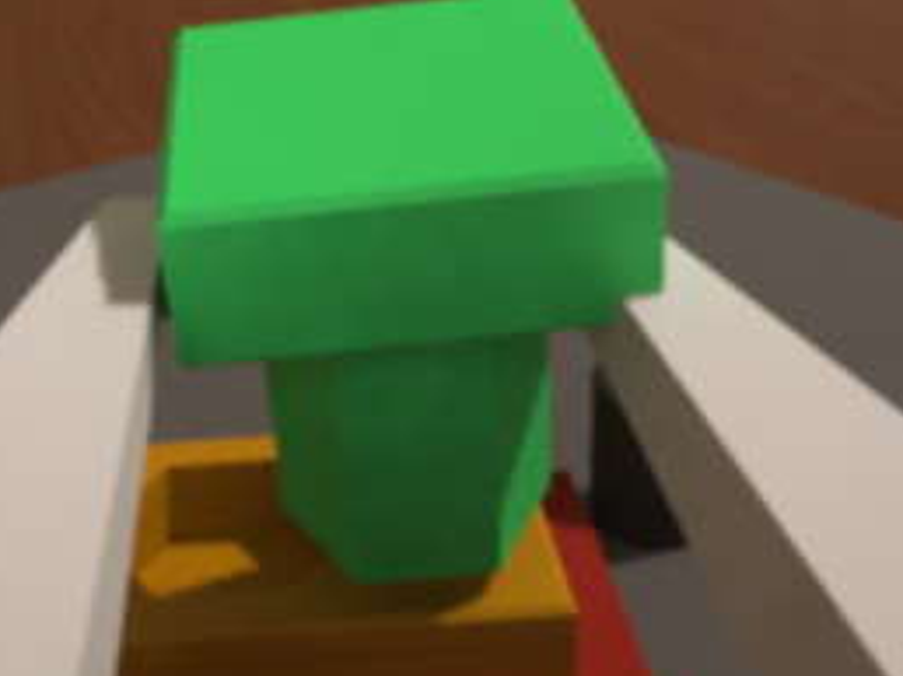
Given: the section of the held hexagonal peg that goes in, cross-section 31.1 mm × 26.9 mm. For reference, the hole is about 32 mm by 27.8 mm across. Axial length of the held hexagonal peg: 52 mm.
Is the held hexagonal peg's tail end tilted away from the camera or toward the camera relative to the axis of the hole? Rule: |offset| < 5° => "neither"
toward
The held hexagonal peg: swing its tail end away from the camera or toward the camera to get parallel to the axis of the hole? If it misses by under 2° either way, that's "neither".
away
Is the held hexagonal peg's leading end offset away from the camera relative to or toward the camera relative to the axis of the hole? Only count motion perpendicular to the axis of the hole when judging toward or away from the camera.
toward
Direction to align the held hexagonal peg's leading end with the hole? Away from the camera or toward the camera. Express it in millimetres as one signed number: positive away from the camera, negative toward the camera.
4.1
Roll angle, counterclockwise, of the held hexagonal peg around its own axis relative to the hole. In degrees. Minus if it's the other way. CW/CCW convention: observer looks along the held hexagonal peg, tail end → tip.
-1
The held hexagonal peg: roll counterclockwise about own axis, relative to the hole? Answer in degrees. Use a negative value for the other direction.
-1
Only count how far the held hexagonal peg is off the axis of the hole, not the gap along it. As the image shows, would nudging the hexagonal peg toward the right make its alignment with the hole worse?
Yes
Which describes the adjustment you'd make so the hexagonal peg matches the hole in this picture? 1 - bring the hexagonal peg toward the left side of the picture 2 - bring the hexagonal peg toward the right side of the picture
1
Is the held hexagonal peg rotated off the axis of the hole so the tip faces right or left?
right
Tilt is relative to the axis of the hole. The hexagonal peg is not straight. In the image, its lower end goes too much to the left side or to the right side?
right
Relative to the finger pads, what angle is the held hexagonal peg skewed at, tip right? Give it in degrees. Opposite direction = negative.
7
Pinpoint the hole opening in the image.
(227, 522)
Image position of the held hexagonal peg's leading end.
(416, 495)
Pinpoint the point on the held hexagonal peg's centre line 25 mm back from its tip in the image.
(402, 317)
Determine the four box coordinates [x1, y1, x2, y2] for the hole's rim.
[102, 458, 352, 596]
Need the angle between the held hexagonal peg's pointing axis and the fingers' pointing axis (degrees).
80
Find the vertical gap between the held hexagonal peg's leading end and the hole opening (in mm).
4.7
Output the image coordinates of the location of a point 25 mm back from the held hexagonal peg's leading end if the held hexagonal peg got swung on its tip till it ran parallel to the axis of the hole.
(408, 301)
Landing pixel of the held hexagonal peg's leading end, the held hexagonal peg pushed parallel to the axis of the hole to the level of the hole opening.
(417, 529)
